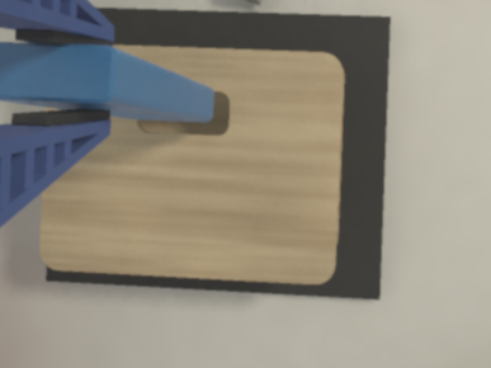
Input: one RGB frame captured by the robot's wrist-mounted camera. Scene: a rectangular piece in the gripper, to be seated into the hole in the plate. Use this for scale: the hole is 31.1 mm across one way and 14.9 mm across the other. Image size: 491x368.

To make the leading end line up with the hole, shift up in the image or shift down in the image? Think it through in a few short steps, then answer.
Leading end at [171, 103], hole at [183, 112]
Gap along the axis ≈ 12.9 mm
Pushed straight in, it lands at [182, 102]
Its miss has a component of 10.0 px up in the image
Scale that way ≈ 3.02 px/mm
Offset = 10.0 / 3.02 = 3.3 mm
Answer: down
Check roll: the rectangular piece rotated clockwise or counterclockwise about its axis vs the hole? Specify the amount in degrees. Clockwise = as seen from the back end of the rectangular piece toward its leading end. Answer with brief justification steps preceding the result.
Across its leading end, its midline runs from [169, 118] to [172, 87]
Matched to the hole, that would run from [169, 118] to [172, 87]
So it's rolled about 0°
Answer: 0 deg
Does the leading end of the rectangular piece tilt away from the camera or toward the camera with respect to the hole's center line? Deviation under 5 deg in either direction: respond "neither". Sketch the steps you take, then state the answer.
Leading end at [171, 103]
50 mm back along its center line: [99, 85]
If it were straight, that would be at [103, 108]
The difference has a component of 2.2 px away from the camera
At about 4.32 px/mm, that's 2.2 / 4.32 = 0.5 mm
Its back end leans asin(0.5 / 50) = 1° that way, so its leading end points toward the camera
Answer: neither
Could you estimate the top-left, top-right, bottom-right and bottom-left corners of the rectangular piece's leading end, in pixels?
[131, 86], [212, 89], [210, 120], [129, 117]
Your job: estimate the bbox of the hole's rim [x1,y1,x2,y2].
[136, 88, 230, 136]
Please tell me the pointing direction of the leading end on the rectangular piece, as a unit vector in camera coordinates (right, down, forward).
[0.07, 0.11, 0.99]
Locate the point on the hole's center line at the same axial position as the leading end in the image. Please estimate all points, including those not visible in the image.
[171, 113]
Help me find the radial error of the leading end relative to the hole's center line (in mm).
3.3 mm
